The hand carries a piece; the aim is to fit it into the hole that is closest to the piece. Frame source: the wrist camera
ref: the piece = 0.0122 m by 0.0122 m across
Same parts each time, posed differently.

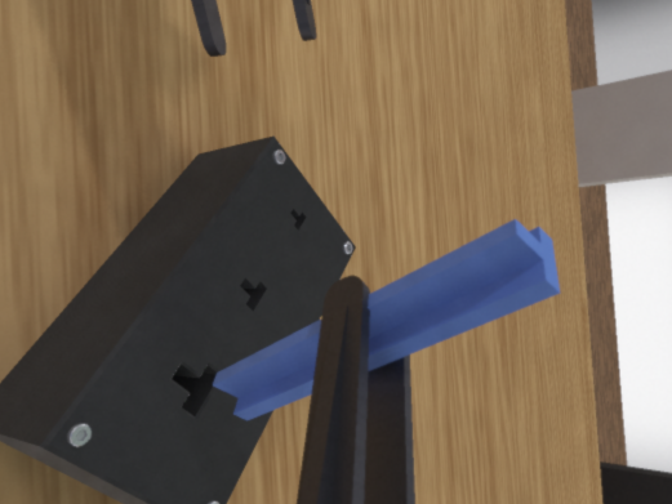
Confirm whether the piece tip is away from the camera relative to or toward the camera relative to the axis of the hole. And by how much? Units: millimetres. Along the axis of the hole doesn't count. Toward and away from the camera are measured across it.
toward, 4 mm
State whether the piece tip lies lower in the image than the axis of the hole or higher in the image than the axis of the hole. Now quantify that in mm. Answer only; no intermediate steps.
0 mm

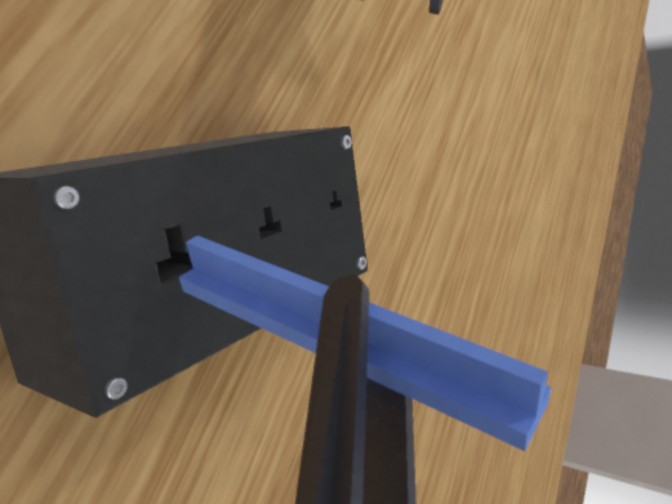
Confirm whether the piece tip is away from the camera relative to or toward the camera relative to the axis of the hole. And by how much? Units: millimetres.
toward, 3 mm
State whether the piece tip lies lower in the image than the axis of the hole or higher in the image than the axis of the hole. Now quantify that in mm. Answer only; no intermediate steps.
lower, 2 mm
